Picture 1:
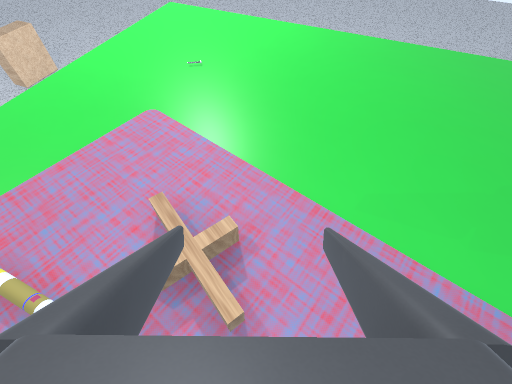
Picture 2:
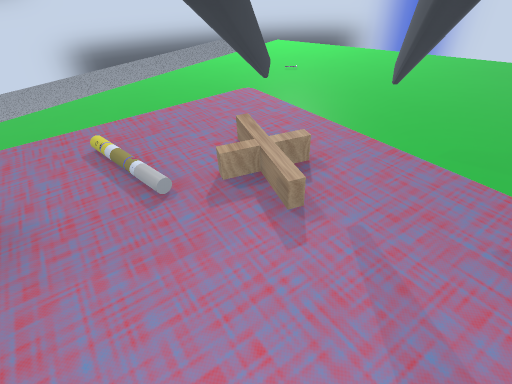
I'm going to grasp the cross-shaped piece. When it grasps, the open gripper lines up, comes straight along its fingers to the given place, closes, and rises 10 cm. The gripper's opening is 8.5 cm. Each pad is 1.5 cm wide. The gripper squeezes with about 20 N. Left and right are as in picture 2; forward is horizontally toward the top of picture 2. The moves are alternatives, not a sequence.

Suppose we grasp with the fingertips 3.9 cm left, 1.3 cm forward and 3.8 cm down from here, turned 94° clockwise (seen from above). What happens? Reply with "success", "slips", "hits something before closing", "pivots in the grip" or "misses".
misses

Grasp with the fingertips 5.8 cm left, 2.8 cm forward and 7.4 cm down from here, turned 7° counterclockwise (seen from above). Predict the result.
It slips out of the fingers as they lift.

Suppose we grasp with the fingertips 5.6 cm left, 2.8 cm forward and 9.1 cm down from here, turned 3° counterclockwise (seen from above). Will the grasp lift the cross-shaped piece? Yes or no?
No

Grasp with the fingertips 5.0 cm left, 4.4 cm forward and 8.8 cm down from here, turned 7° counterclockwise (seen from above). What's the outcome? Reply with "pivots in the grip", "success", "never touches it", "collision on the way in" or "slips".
success

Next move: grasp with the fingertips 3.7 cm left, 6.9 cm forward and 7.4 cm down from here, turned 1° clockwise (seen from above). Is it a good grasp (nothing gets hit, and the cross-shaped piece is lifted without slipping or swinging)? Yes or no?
No

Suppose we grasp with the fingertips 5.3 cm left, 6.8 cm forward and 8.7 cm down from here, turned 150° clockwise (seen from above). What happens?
It's held firmly, and lifts cleanly.

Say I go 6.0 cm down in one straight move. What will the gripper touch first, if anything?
Nothing
